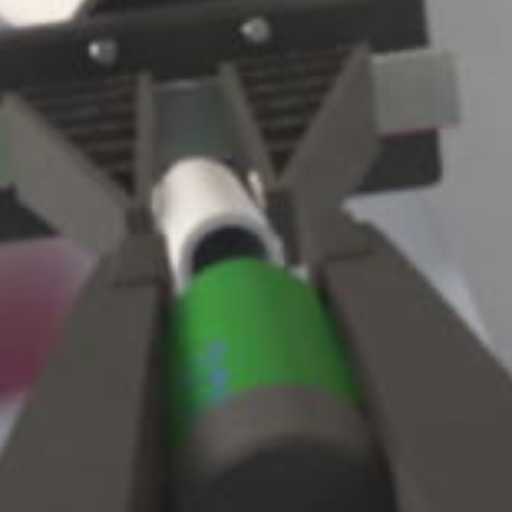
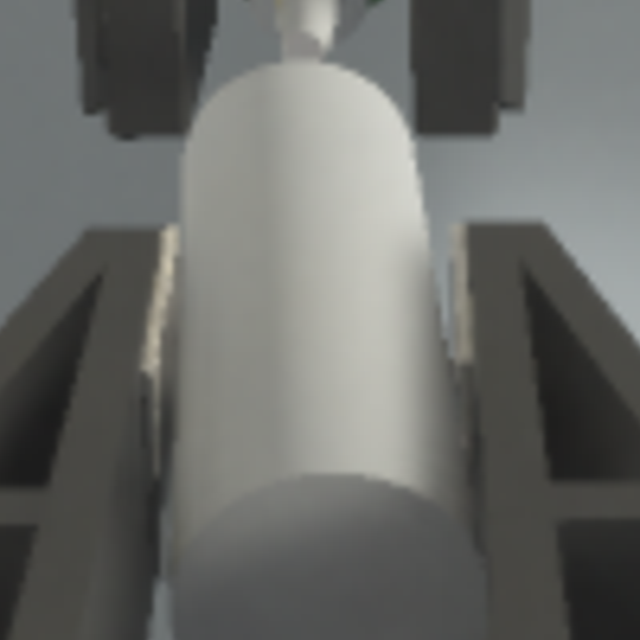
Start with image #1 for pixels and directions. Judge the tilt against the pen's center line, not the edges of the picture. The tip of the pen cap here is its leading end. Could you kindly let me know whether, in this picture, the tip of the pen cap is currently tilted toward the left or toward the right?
The tip is tilted toward the right.

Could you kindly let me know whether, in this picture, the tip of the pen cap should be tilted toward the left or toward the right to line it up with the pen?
The tip should be tilted toward the left.

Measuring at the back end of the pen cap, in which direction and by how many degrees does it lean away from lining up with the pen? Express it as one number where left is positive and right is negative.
+3°

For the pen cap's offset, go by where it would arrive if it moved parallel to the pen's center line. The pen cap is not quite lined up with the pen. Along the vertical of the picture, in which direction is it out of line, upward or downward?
Downward

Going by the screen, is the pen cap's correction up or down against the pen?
The correction is up on the screen.

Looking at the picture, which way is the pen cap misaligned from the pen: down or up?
Down
